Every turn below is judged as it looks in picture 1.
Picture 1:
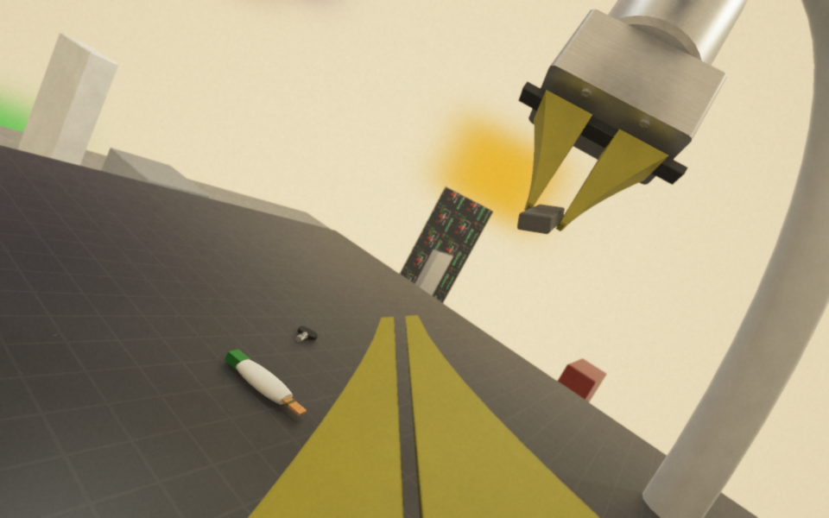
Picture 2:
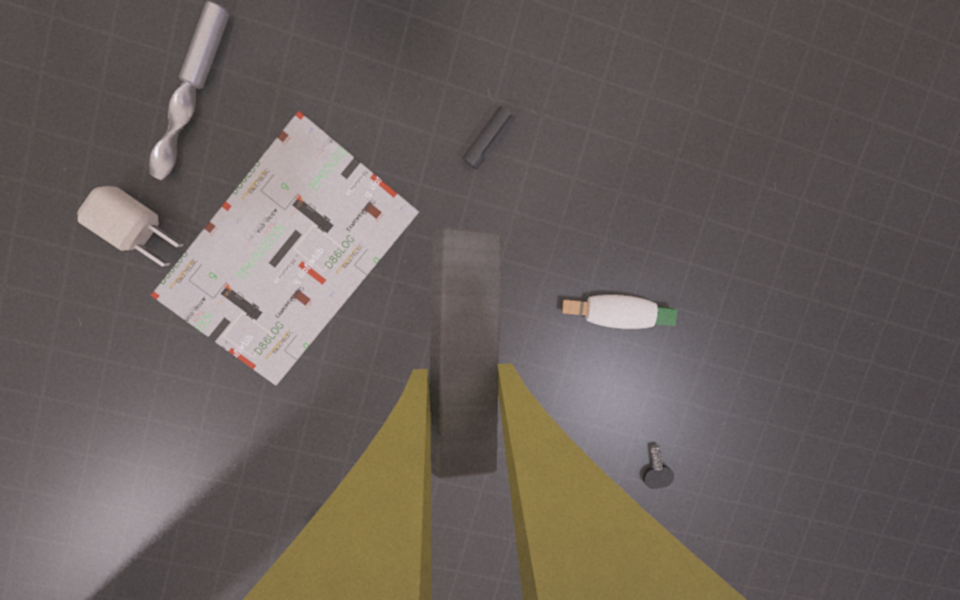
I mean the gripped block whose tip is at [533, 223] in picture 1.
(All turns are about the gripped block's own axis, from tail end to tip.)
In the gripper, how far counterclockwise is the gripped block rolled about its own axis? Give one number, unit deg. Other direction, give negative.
23
